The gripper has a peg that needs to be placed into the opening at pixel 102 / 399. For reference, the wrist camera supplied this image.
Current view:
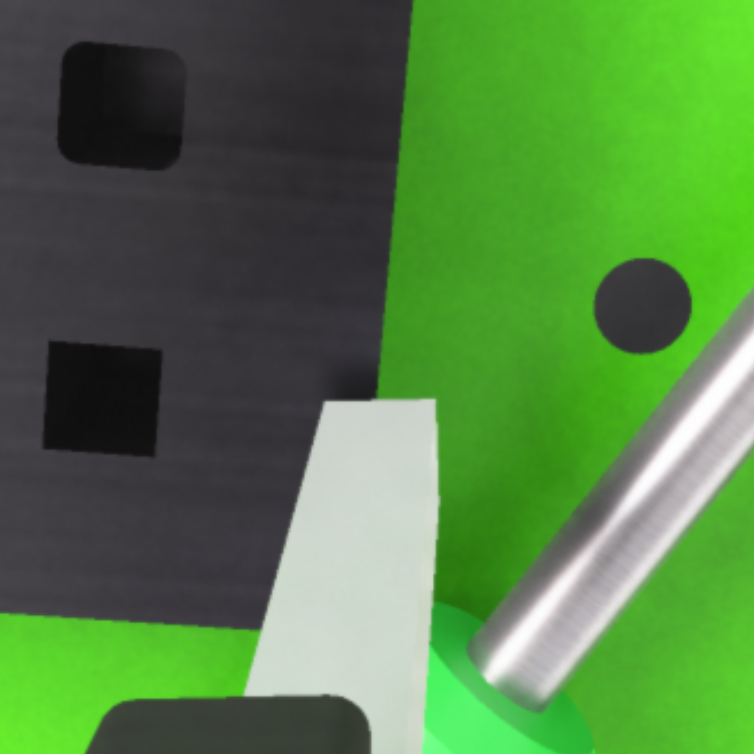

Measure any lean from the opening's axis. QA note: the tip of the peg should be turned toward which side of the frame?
Left
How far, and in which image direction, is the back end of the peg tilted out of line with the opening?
2.4° to the left
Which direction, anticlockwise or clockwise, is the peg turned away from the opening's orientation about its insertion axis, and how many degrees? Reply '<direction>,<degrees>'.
anticlockwise,7.1
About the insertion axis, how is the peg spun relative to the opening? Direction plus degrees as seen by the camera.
CCW 7.1°
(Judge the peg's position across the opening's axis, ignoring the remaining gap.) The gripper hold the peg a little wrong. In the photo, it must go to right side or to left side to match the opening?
Left side
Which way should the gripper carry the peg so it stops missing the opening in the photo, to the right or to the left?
It should carry it to the left.
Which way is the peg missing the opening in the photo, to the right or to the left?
It's missing it to the right.
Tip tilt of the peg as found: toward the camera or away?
As found, the tip is tilted 4.1° toward the camera.
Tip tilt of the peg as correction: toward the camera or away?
As correction, the tip should be tilted 4.1° away from the camera.
